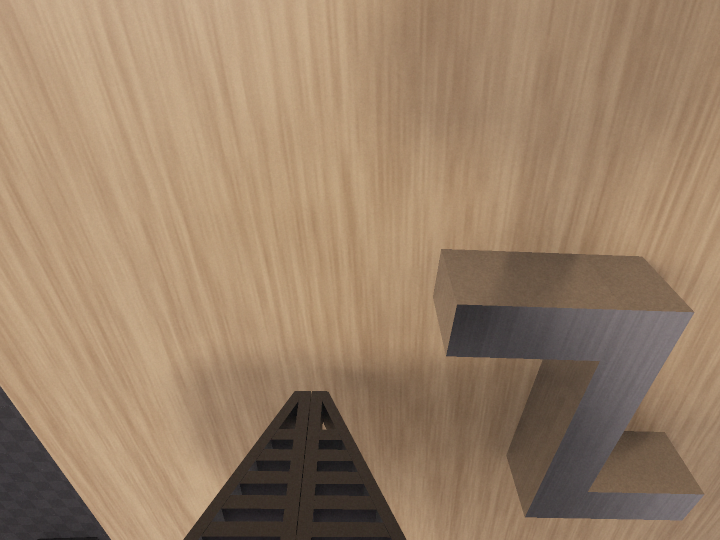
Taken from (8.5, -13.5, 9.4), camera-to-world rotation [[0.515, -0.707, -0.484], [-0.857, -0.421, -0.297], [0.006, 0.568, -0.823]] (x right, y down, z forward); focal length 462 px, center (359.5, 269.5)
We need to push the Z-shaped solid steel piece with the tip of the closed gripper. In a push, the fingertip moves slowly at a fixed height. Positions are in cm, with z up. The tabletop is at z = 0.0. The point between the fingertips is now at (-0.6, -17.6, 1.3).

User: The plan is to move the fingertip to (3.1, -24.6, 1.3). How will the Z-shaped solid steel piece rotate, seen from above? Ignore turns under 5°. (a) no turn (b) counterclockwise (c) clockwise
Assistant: a

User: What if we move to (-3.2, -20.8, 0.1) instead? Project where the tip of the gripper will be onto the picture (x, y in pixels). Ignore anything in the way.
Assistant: (363, 449)

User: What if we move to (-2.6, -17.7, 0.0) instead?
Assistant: (289, 408)

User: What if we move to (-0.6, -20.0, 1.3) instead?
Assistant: (388, 430)
